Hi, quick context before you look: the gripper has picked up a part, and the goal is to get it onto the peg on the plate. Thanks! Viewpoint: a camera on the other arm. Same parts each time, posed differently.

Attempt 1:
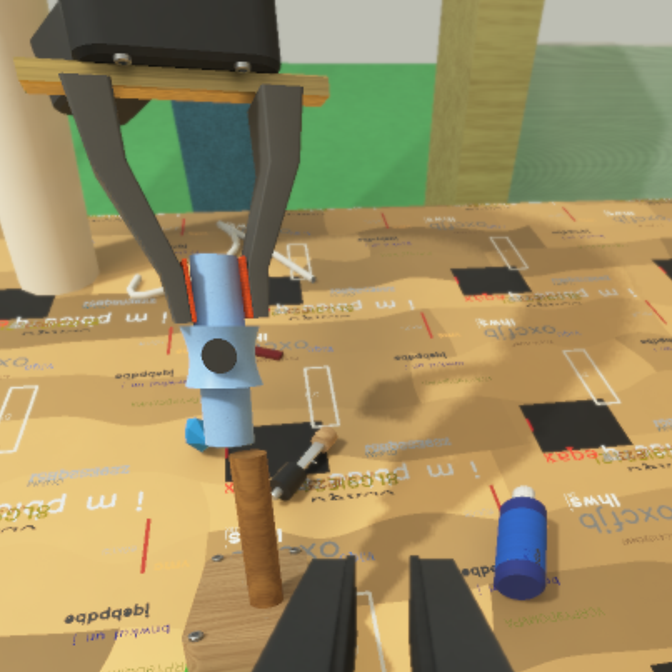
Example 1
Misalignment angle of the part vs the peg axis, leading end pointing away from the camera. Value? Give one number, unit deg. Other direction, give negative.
-1.6
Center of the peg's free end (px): [247, 454]

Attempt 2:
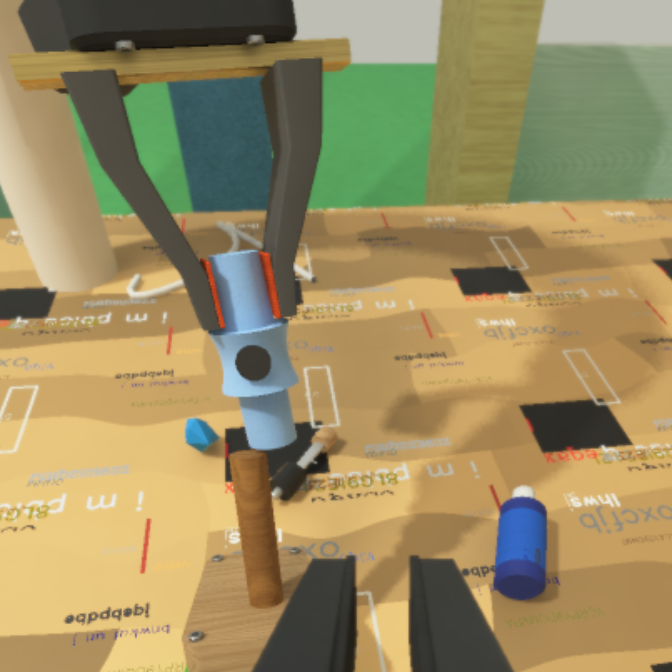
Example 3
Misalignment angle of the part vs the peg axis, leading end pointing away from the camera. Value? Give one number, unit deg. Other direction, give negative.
7.4
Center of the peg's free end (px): [247, 454]

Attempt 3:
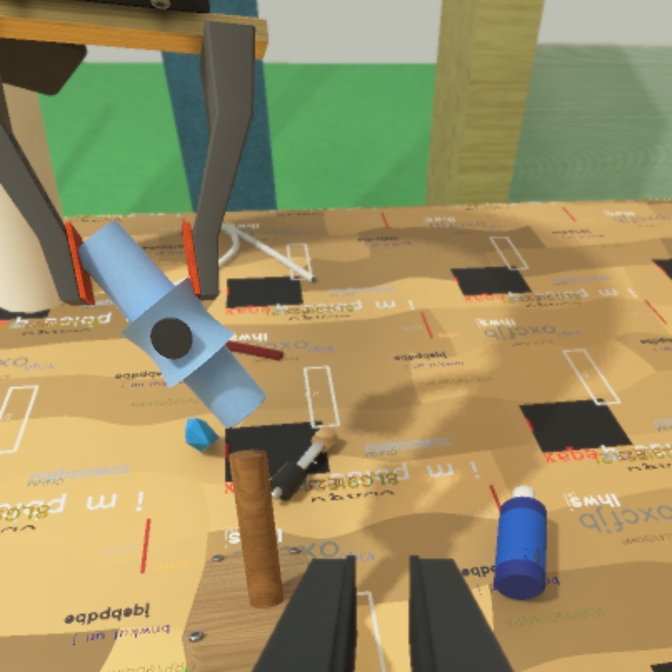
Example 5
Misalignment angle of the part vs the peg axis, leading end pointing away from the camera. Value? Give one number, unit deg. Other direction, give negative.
3.9
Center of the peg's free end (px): [247, 454]

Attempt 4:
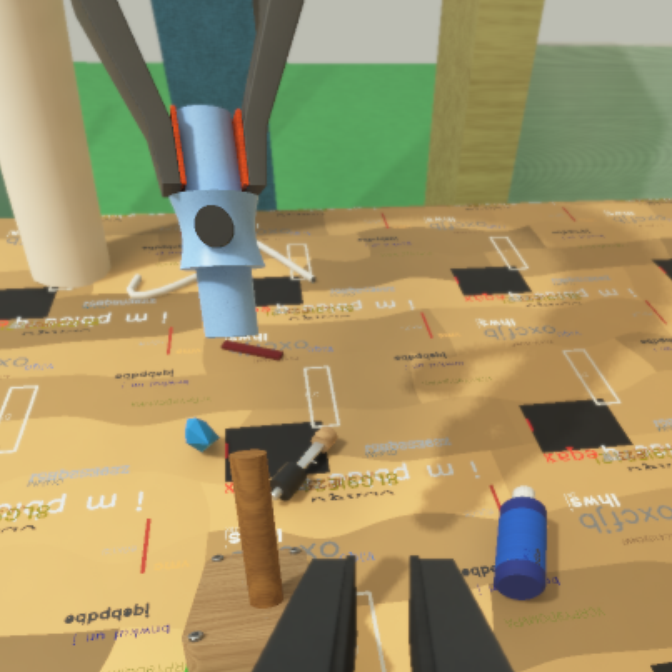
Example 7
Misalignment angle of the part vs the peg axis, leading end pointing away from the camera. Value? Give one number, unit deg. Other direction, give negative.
0.0
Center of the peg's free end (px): [247, 454]

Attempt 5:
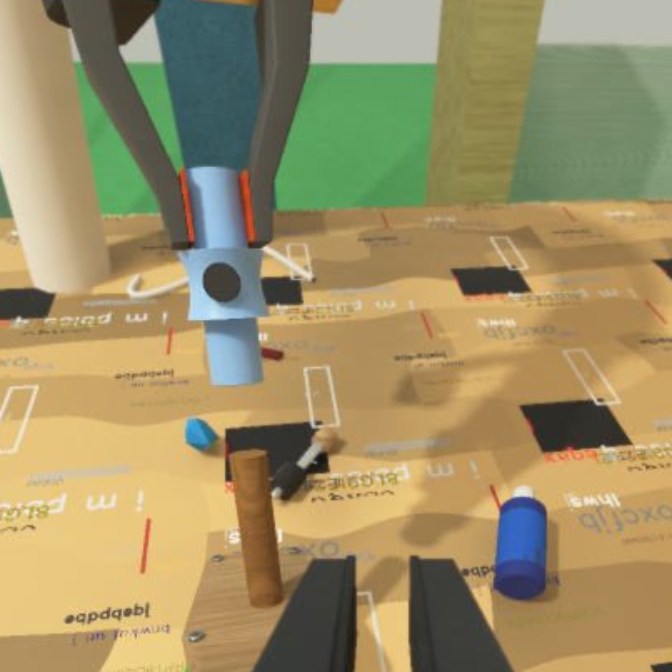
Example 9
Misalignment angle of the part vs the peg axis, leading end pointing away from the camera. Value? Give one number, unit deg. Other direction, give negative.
0.0
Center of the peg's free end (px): [247, 454]

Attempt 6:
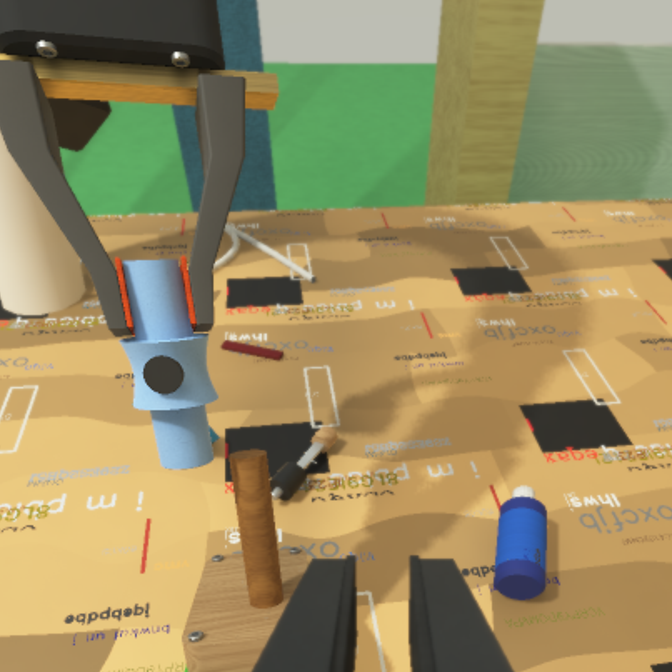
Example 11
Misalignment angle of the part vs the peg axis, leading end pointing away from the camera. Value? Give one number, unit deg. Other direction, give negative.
3.5
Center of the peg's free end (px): [247, 454]
